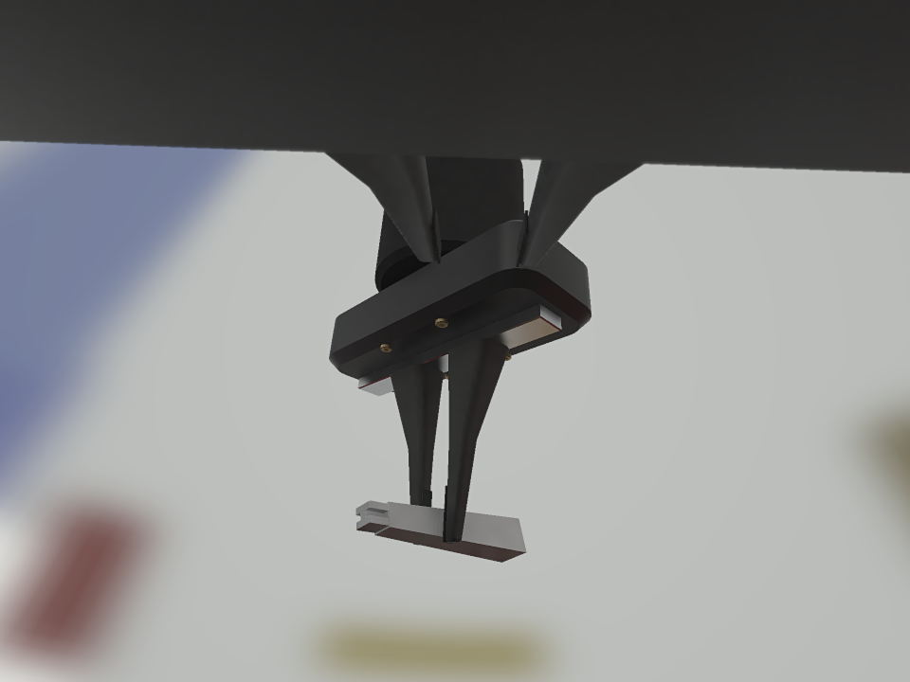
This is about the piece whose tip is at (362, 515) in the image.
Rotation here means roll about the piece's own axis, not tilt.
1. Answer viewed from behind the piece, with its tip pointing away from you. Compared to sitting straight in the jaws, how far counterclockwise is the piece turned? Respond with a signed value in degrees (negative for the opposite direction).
-15
